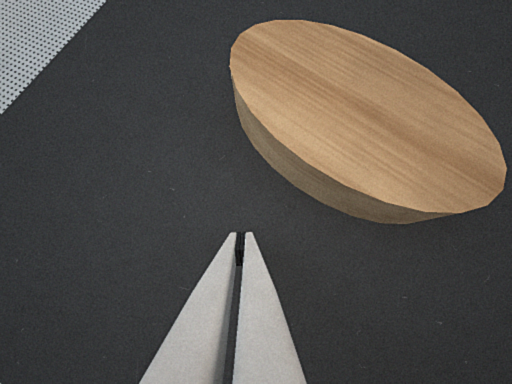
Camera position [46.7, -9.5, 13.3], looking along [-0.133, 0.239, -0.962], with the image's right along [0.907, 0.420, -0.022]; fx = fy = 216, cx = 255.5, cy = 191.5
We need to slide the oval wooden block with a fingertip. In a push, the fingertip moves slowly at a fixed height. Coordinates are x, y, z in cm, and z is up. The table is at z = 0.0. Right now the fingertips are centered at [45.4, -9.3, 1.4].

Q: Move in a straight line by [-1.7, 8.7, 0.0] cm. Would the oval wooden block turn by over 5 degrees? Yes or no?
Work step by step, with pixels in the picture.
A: The push goes from [241, 239] to [276, 103].
In the picture, it goes mostly up.
The center of mass is at [341, 122]. Projected to the push's height, it's at [339, 126].
The push's line passes left of the center of mass.
Pushing up, left of the center of mass, turns it clockwise.
Answer: Yes

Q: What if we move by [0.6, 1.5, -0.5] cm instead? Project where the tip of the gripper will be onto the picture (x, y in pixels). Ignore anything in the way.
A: [263, 219]

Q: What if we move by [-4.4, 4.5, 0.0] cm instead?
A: [210, 140]

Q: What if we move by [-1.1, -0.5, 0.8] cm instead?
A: [217, 238]

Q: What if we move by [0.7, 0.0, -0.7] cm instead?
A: [253, 245]
